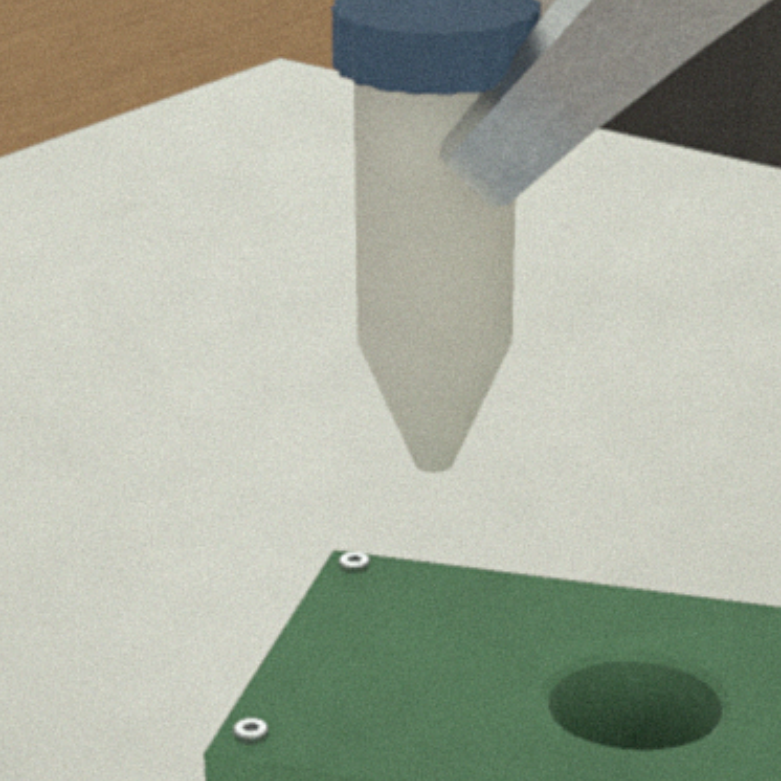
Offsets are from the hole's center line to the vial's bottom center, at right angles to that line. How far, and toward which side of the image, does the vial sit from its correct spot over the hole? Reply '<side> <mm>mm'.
left 31mm
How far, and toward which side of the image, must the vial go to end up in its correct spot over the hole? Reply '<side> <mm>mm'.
right 31mm
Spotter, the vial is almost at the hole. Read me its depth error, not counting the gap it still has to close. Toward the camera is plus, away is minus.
-12 mm
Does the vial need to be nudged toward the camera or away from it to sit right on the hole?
Toward it
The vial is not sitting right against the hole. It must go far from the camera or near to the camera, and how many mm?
Near to the camera, by 12 mm.
